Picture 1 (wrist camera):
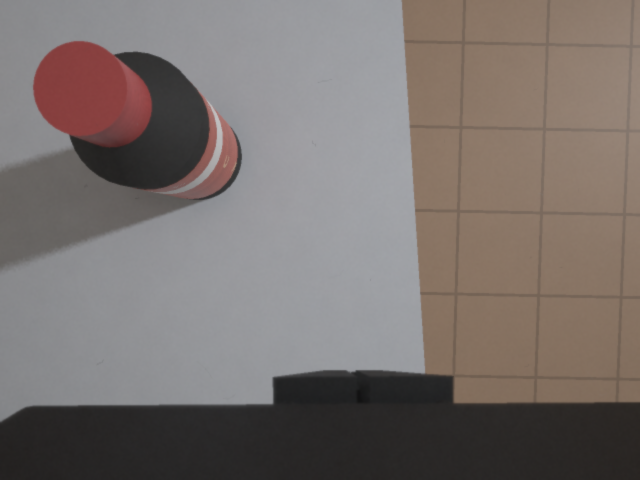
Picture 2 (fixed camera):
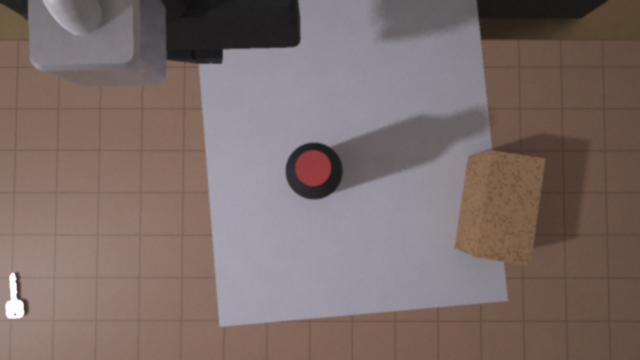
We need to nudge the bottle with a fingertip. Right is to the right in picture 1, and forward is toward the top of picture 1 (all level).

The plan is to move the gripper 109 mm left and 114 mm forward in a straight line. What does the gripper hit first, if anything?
The bottle
